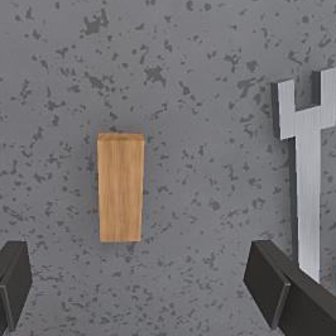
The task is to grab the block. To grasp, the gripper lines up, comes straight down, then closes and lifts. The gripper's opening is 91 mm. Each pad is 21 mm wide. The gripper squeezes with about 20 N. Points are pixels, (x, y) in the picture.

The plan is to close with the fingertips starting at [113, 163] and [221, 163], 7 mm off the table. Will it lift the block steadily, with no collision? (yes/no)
no
